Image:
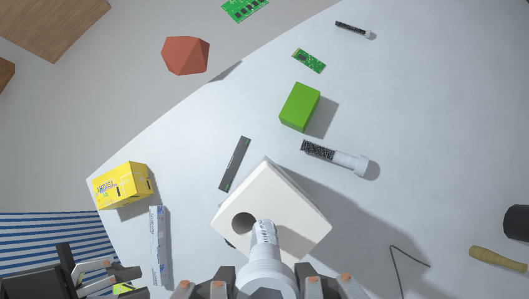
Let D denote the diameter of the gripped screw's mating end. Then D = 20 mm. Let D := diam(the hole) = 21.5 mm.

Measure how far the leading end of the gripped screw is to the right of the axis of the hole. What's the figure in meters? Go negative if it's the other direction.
0.0170

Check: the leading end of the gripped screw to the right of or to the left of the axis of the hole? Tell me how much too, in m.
Right, 0.0170 m

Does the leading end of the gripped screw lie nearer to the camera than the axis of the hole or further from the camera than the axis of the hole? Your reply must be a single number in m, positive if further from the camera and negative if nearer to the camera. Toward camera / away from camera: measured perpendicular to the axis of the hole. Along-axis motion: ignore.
0.0009

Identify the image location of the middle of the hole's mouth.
[244, 224]

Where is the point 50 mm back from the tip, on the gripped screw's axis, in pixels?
[265, 254]

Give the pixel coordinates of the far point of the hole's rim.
[243, 236]

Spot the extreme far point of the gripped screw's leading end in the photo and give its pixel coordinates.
[263, 239]

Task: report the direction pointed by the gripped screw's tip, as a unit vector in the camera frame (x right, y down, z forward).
[-0.01, -0.03, 1.00]

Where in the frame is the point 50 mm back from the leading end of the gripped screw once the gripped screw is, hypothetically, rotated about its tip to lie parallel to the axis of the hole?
[265, 254]

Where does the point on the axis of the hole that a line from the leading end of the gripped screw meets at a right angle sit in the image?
[243, 227]

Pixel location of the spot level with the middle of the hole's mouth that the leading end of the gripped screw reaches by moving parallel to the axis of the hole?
[264, 226]
